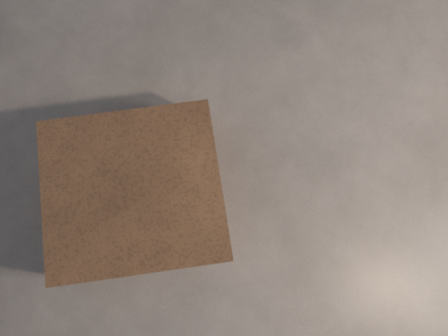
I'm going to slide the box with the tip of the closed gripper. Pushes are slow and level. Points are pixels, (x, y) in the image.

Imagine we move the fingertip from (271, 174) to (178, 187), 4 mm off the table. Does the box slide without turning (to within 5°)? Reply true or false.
true
